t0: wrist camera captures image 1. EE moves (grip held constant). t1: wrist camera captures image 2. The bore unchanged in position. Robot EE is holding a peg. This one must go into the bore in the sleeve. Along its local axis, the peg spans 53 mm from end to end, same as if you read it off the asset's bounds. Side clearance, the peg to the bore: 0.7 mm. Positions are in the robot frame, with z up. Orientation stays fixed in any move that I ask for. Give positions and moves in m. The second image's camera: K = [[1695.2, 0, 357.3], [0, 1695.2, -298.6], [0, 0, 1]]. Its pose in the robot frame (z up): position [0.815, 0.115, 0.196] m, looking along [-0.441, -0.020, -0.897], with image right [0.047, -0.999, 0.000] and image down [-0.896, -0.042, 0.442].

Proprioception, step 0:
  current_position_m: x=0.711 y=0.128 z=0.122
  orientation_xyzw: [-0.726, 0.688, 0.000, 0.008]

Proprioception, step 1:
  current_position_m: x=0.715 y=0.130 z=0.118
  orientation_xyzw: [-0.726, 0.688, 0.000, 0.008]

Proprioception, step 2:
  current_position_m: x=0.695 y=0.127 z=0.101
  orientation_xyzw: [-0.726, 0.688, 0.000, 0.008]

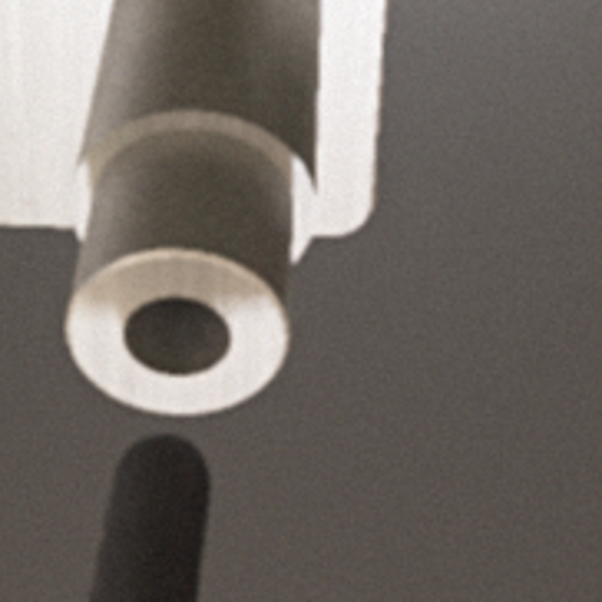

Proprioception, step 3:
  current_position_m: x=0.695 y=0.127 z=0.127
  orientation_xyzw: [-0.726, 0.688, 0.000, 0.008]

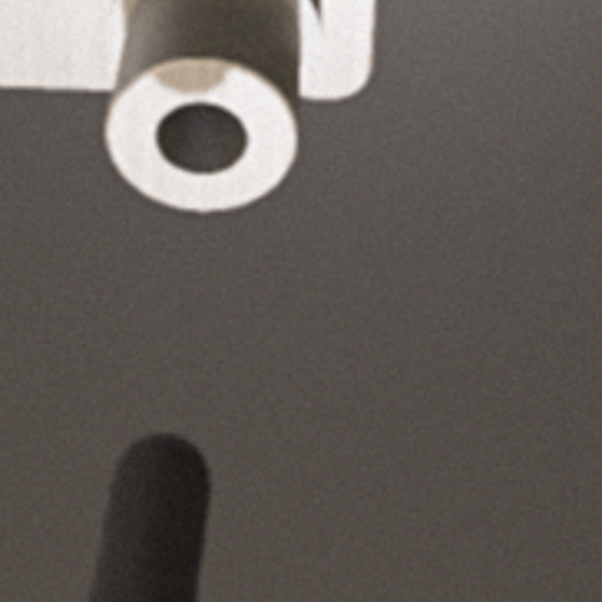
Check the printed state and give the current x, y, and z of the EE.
x=0.695 y=0.127 z=0.127

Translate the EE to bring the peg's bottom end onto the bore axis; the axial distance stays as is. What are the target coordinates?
x=0.700 y=0.127 z=0.127

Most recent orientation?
[-0.726, 0.688, 0.000, 0.008]
